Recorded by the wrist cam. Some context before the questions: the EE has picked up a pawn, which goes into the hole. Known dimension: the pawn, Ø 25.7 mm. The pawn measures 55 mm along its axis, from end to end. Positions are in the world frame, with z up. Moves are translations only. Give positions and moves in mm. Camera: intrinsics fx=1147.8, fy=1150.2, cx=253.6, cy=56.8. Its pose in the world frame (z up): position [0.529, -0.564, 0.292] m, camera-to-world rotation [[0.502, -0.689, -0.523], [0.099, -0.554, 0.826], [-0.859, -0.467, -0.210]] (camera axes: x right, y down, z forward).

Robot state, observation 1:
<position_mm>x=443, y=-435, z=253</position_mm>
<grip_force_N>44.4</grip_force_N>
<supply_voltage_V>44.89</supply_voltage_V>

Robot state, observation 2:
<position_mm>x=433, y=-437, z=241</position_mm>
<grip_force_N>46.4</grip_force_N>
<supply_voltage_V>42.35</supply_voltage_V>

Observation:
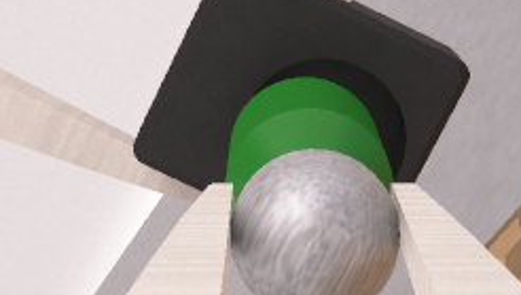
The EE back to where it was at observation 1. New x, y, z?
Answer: x=443, y=-435, z=253
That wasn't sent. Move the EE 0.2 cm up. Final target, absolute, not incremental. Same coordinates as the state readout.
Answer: x=433, y=-437, z=243
